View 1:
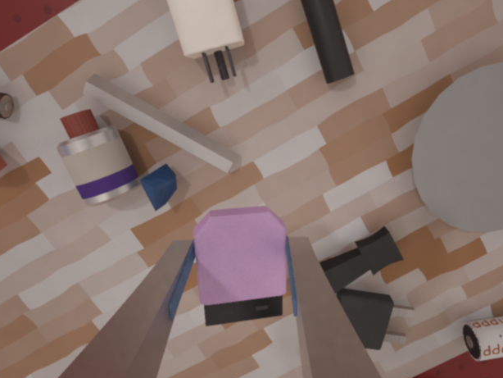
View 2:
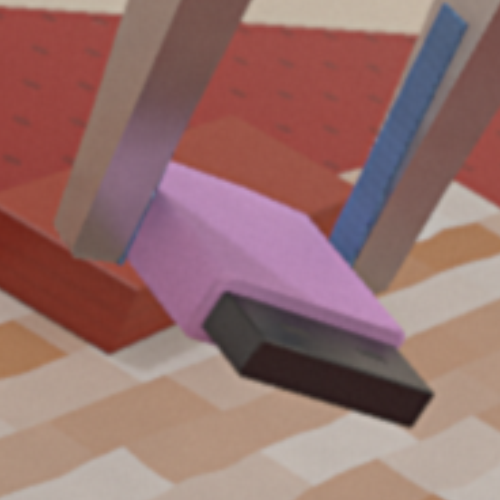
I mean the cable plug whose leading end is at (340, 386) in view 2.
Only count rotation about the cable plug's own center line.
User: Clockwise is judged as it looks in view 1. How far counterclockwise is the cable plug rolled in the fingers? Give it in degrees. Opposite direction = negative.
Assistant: 10
